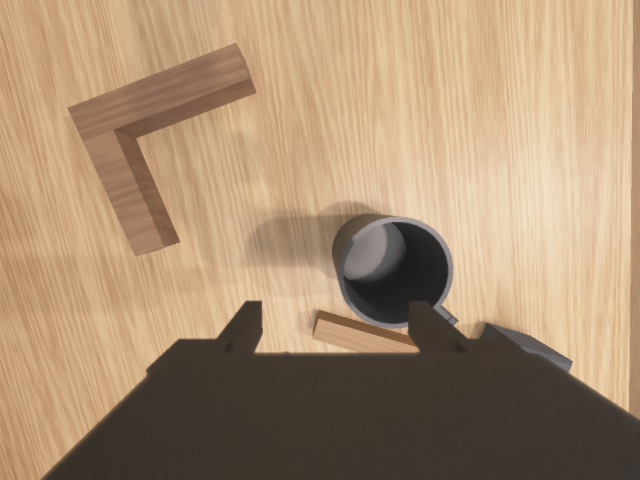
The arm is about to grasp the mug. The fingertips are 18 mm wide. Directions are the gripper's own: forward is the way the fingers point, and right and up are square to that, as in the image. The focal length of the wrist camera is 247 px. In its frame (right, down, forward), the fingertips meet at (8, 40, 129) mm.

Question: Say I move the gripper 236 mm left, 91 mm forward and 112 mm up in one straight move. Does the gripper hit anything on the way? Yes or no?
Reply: No

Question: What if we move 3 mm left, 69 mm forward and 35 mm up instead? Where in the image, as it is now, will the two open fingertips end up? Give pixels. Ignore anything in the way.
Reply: (277, 235) and (374, 235)

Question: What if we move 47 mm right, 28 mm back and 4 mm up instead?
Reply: (361, 337) and (545, 337)

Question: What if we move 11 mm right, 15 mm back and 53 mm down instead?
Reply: (281, 432) and (435, 432)

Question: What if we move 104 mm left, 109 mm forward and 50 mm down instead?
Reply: (183, 316) and (260, 316)

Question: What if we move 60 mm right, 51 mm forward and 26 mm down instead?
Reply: (360, 319) and (461, 320)

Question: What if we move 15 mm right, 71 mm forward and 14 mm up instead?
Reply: (300, 260) and (395, 261)

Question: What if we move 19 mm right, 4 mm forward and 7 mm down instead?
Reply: (300, 325) and (439, 325)
